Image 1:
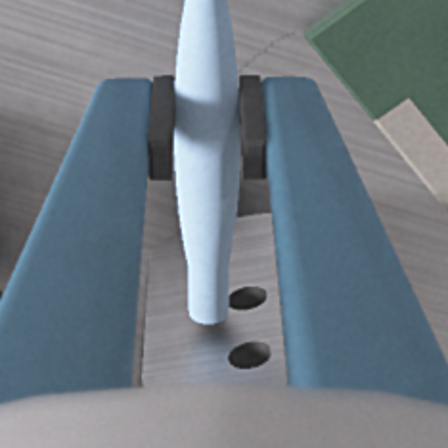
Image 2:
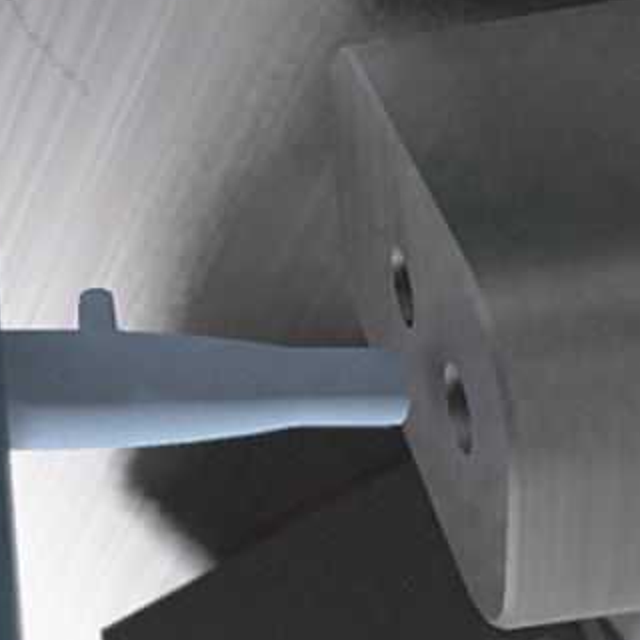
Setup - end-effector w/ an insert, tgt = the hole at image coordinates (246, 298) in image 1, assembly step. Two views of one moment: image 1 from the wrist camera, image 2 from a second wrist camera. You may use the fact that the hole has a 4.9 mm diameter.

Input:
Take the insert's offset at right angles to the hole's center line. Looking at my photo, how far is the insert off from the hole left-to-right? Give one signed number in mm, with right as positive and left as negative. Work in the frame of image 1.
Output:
-4.6 mm

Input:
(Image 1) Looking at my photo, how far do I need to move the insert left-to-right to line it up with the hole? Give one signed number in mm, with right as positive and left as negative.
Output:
+4.6 mm

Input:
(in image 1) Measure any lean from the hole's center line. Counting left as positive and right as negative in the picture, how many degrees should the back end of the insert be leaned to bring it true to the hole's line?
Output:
10°

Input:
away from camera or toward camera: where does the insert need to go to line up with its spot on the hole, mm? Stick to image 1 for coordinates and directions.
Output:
away from camera, 3.3 mm

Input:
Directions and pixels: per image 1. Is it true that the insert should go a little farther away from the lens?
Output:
Yes
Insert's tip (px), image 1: [209, 313]
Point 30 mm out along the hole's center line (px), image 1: [198, 63]
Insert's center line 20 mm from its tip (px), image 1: [207, 153]
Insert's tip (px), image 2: [399, 385]
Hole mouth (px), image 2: [402, 287]
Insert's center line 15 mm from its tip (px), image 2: [143, 388]
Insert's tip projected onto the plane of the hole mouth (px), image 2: [420, 382]
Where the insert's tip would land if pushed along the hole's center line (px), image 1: [211, 322]

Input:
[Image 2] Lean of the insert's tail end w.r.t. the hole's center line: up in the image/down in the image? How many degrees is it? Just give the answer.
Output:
8 deg up

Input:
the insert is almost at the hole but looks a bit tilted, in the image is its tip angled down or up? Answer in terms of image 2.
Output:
its tip is angled down.
